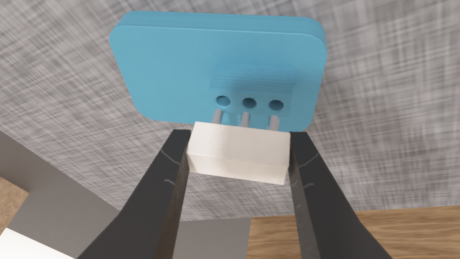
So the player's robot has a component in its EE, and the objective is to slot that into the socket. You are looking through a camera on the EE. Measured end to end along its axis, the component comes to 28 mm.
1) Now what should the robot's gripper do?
Turn the component 2° counterclockwise, as seen from its rear end. Then guide it straight in.

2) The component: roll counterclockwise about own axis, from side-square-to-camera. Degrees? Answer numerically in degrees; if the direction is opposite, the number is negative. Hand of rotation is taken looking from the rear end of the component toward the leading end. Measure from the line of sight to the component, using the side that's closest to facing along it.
5

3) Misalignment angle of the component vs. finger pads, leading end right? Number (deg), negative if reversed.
7
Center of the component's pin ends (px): (245, 115)
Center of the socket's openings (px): (249, 104)
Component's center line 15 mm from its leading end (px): (240, 143)
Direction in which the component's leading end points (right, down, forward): [0.16, -0.75, 0.64]
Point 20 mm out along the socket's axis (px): (243, 138)

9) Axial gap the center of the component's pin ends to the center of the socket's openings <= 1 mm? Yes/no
No
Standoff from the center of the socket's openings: 7.9 mm
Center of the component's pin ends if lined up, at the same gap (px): (247, 116)
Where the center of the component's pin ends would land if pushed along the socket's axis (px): (247, 103)
